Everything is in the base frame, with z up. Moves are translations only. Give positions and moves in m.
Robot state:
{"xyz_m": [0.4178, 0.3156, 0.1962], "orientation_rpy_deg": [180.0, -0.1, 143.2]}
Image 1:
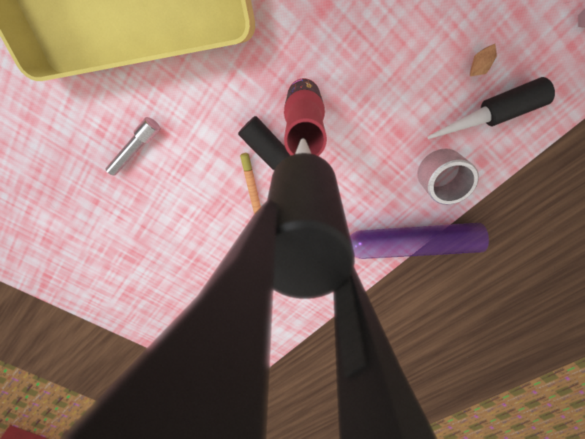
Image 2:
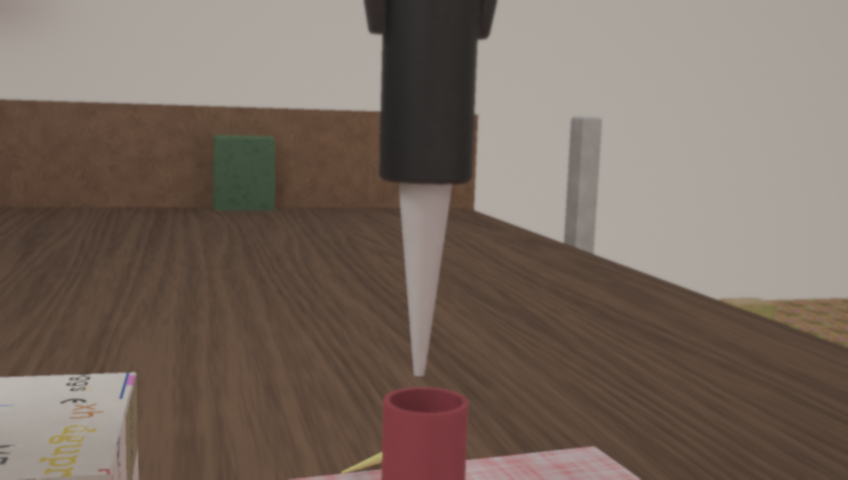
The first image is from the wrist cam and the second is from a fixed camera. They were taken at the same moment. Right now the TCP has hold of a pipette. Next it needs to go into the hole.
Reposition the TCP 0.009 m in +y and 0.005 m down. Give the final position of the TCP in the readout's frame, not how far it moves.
[0.4178, 0.3246, 0.1912]
